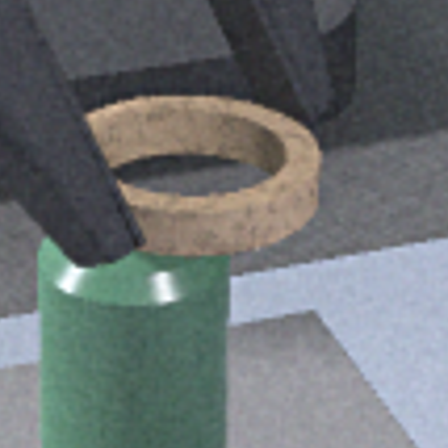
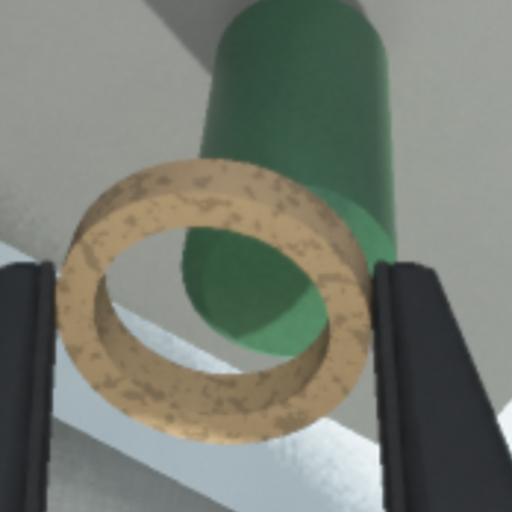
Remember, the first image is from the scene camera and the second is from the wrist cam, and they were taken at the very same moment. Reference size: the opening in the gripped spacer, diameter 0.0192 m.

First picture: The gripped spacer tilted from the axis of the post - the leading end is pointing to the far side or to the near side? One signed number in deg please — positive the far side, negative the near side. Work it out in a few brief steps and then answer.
If it were straight, the gripped spacer would be seen about 61° from end-on
It's seen about 63° from end-on
Its tail end leans 63 - 61 = 2° to the far side, so its leading end points to the near side
Answer: -2
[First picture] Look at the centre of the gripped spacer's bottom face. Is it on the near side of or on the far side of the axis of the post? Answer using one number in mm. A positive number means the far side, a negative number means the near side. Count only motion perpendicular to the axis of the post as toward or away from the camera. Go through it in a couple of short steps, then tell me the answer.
The first picture: leading end at (188, 196), post at (133, 237)
The second picture: leading end at (218, 285), post at (288, 288)
Let g be the gap along the axis, d the offset away from the first picture's camera, and s the offset to the right in the first picture
s ≈ 5.3 mm
In the first picture it looks 3.9 mm out along the axis: 0.86 g + 0.5 d = 3.9
In the second picture it looks -5.8 mm across the axis (right is positive): -0.76 d - 0.65 s = -5.8
Solving: g = 2.7 mm, d = 3.1 mm
Answer: +3.1
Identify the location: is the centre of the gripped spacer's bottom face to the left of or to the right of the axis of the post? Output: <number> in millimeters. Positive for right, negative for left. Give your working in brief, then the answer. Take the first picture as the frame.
Leading end at (188, 196), post at (133, 237)
Gap along the axis ≈ 2.8 mm
Pushed straight on, it lands at (188, 221)
Its miss has a component of 54.2 px right
Scale that way ≈ 10.19 px/mm
Offset = 54.2 / 10.19 = 5.3 mm
Answer: +5.3
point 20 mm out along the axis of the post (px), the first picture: (133, 54)
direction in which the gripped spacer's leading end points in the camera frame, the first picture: [-0.02, 0.93, 0.36]
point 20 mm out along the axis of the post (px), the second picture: (277, 463)
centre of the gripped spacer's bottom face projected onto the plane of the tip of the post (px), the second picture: (220, 264)
